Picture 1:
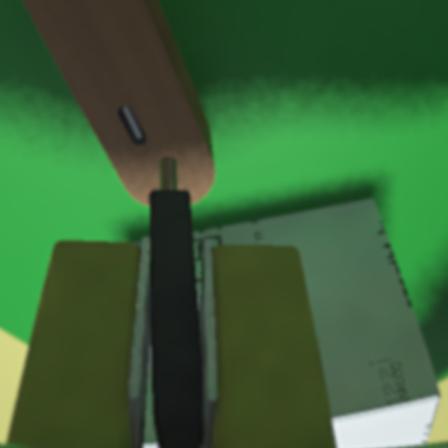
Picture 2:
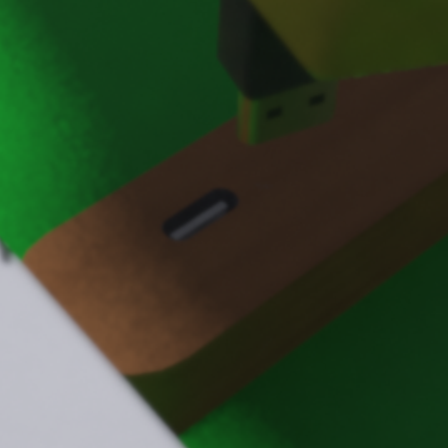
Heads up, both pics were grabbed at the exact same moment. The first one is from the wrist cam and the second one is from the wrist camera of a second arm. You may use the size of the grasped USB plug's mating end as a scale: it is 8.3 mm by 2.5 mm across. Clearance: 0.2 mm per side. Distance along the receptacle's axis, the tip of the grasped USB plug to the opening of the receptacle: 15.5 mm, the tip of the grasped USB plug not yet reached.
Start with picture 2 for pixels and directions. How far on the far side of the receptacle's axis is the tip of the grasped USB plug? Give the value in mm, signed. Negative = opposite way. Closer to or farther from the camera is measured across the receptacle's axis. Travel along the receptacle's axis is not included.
-3.5
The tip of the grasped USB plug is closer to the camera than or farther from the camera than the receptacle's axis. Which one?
Closer
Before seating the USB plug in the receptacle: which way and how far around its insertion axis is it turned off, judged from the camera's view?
clockwise 21°
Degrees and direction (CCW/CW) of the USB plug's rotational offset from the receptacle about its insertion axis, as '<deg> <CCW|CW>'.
21 CW
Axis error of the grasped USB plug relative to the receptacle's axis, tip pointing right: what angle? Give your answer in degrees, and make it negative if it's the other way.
5
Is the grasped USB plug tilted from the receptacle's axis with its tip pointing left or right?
Right
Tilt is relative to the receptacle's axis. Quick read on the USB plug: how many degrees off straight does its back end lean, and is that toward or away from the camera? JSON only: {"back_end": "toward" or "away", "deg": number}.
{"back_end": "toward", "deg": 5}
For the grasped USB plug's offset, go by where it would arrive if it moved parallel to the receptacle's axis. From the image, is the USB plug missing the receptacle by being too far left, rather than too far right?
No
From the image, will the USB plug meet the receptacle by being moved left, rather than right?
Yes
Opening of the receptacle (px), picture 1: (132, 126)
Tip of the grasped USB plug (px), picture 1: (167, 175)
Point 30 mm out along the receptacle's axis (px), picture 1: (123, 260)
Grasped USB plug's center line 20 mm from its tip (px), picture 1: (172, 293)
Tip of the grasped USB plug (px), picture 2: (285, 124)
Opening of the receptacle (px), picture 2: (200, 213)
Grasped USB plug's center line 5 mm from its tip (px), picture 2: (289, 80)
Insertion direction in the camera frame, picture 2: [-0.02, 0.75, 0.66]
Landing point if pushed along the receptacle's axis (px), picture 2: (254, 255)
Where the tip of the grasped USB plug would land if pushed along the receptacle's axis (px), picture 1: (167, 114)
